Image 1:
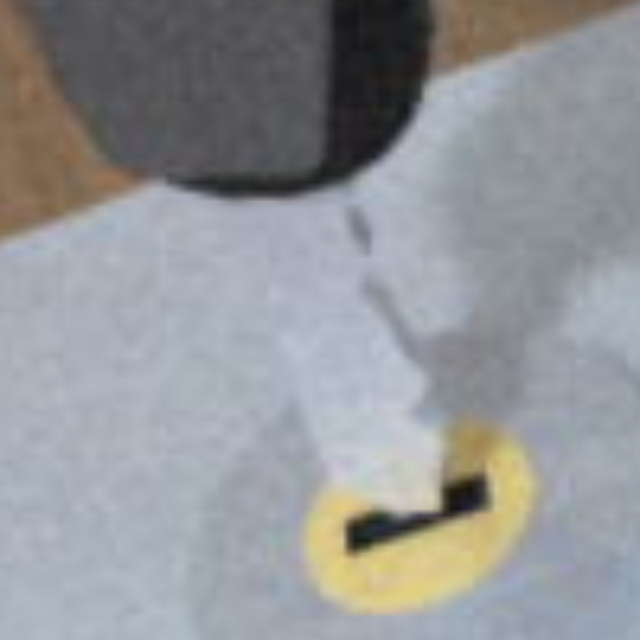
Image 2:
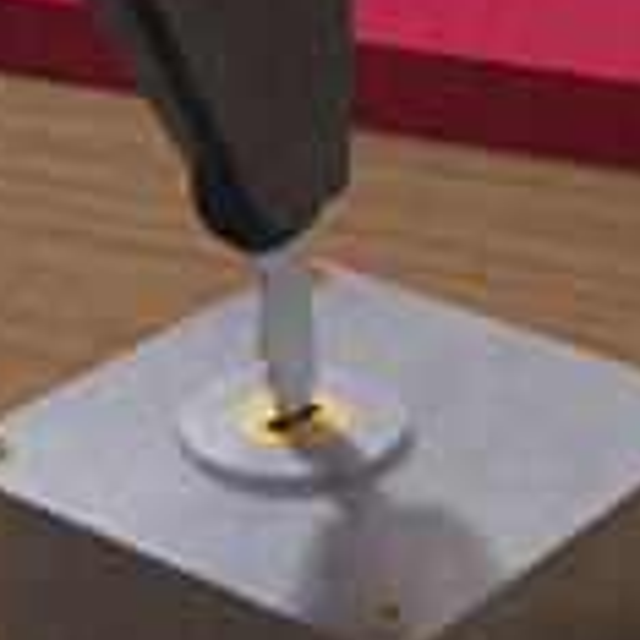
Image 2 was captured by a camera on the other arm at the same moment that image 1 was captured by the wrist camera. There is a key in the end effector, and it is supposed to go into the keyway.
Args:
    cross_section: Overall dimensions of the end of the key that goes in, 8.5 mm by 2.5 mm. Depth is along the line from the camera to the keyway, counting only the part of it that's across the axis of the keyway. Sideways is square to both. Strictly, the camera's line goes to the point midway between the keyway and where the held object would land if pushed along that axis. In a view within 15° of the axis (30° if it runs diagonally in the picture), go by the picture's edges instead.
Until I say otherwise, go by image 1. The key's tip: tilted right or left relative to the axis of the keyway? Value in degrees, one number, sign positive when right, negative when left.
-7

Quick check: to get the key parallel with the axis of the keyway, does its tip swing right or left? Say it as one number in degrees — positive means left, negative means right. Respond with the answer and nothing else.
-7

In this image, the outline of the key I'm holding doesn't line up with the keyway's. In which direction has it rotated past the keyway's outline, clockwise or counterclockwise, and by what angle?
Clockwise, 10°.

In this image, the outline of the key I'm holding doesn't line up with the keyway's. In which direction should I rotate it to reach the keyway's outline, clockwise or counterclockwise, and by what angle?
Counterclockwise, 10°.

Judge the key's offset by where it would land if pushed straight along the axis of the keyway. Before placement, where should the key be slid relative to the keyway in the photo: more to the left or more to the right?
It should be slid more to the left.

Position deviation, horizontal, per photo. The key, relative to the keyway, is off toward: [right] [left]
Right
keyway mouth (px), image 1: [417, 514]
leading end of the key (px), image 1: [421, 497]
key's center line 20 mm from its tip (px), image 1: [320, 242]
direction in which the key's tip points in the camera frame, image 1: [0.20, 0.79, 0.57]
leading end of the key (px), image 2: [288, 411]
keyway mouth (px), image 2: [292, 417]
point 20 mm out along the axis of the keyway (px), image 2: [287, 274]
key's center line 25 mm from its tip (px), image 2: [272, 240]
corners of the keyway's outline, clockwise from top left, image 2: [260, 427], [306, 400], [324, 407], [279, 434]
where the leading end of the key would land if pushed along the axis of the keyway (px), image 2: [289, 419]
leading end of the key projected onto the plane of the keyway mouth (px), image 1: [428, 510]
